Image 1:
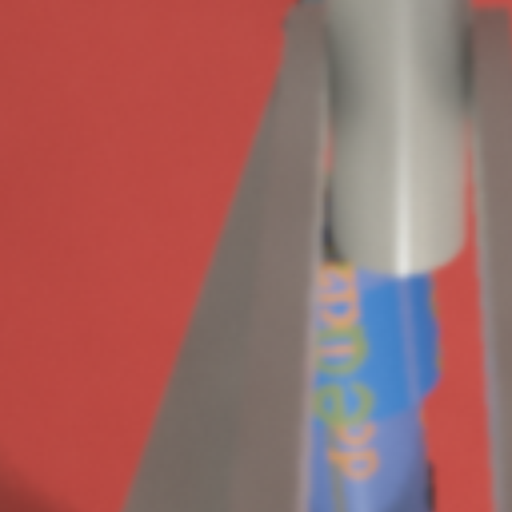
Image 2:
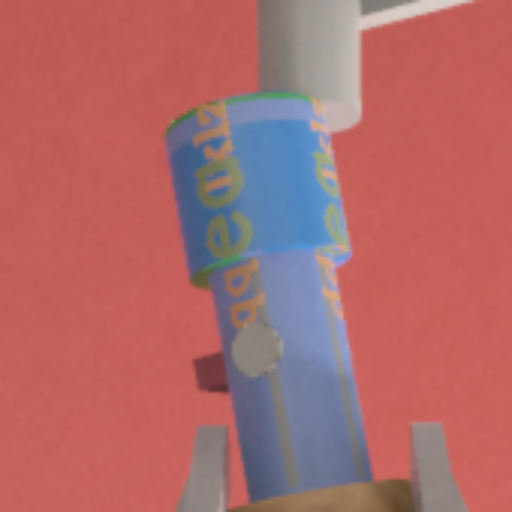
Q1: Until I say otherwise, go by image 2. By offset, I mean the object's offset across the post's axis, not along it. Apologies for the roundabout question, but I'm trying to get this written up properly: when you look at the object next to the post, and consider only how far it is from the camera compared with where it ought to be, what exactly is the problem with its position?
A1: It's too close to the camera
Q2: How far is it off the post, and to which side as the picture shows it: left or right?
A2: 7.8 mm to the left
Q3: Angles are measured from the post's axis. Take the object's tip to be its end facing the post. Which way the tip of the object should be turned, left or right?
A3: It should be turned to the right.
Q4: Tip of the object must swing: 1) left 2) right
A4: 2
